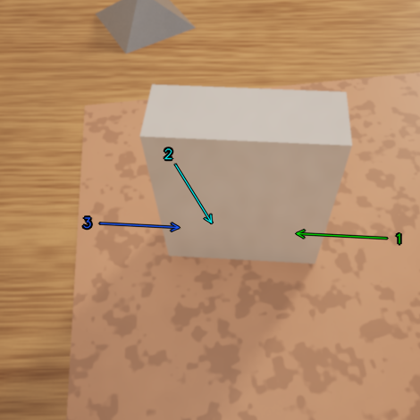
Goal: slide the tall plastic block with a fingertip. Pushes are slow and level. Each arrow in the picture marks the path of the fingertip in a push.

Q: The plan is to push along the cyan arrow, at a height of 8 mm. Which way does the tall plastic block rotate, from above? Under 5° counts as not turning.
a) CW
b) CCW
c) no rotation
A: b

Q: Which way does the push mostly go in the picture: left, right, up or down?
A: down

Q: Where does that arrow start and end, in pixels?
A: From (175, 164) to (211, 222)
